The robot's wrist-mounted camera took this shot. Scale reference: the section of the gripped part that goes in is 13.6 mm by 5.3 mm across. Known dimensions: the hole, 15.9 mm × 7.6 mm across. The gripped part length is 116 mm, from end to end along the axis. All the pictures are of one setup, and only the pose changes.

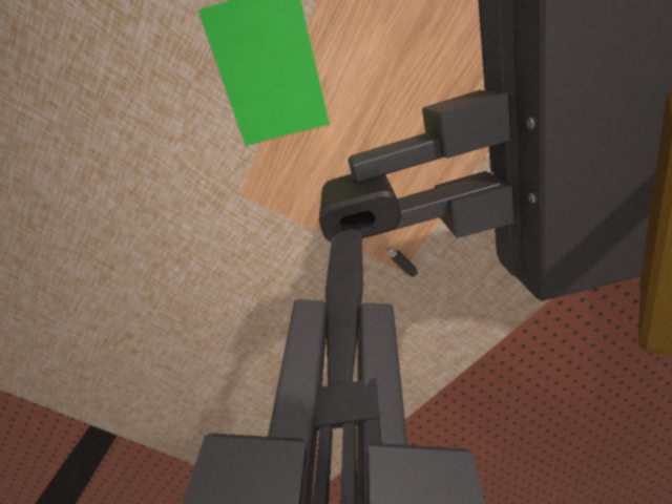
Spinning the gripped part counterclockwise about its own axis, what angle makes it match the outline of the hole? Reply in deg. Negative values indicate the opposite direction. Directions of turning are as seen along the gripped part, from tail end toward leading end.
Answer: -1.5

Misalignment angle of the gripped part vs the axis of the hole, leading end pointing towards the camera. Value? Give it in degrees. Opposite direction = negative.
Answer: 2.8

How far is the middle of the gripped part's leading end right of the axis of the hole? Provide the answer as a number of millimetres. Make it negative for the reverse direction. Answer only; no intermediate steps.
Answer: -5.3

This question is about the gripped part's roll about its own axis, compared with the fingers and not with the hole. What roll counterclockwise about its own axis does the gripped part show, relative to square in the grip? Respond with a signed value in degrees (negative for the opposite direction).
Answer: 18.9

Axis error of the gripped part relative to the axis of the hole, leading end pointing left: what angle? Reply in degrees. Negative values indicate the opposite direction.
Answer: -3.3
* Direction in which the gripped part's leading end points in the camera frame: [0.05, -0.52, 0.85]
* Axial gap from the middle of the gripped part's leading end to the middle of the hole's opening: 1.2 mm

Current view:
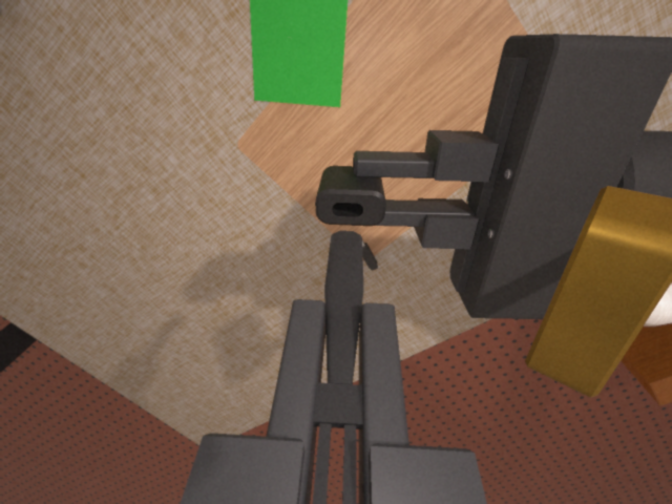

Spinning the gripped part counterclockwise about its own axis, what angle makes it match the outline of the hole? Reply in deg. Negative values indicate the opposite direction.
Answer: 0.0

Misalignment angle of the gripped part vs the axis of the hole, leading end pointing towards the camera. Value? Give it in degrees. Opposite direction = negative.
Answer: 0.0

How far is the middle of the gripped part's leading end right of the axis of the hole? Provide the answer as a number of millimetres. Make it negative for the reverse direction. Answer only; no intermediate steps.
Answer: 0.0

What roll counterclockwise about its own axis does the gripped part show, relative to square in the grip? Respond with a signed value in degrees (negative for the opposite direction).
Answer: 0.0

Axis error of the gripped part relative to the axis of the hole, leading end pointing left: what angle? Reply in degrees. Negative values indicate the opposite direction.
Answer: 0.0
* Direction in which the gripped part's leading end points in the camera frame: [0.05, -0.52, 0.85]
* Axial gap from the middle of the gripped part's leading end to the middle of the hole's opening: 25.5 mm
